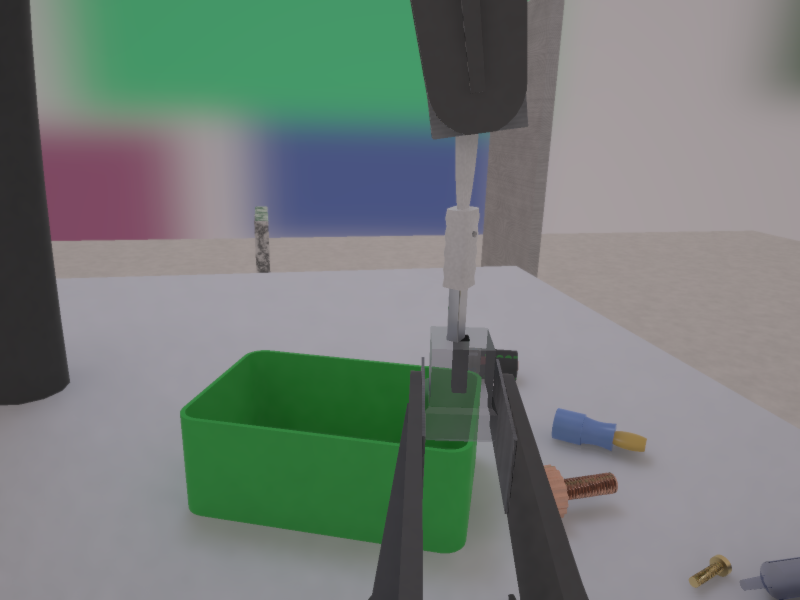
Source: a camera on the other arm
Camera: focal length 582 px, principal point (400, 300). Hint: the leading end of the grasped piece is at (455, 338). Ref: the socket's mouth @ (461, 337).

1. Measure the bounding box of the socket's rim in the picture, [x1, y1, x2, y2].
[453, 334, 469, 341]
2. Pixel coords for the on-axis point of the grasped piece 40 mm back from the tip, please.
(465, 173)
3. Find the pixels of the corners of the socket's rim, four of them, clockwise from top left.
(453, 334), (468, 334), (469, 341), (454, 341)
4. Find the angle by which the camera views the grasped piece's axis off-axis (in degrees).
67°
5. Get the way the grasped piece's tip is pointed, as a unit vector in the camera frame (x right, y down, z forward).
[-0.02, 0.94, 0.34]
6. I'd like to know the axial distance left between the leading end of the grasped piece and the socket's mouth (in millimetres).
0 mm
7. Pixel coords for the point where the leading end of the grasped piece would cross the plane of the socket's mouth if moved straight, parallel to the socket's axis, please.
(455, 339)
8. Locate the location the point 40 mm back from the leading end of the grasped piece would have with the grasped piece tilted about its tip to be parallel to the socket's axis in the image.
(464, 172)
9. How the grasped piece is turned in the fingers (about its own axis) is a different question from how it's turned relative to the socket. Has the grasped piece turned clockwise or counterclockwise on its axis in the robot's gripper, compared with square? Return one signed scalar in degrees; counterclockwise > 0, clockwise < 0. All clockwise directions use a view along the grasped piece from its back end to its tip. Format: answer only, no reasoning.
-31
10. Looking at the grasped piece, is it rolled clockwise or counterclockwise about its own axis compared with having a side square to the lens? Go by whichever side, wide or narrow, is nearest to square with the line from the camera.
clockwise
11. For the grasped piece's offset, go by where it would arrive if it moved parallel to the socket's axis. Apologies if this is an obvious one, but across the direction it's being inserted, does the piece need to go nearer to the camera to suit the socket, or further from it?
further
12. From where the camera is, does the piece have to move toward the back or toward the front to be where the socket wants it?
back
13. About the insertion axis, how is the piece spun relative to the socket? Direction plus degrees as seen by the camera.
CW 31°
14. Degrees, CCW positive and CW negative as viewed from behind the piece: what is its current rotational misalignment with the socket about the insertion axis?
-31°
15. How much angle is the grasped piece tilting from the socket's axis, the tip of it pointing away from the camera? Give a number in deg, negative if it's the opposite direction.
3
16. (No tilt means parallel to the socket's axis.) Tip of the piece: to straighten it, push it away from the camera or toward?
Toward
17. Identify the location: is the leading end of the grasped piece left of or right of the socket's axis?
left
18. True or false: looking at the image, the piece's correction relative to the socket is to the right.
True
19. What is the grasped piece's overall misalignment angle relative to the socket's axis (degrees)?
3°
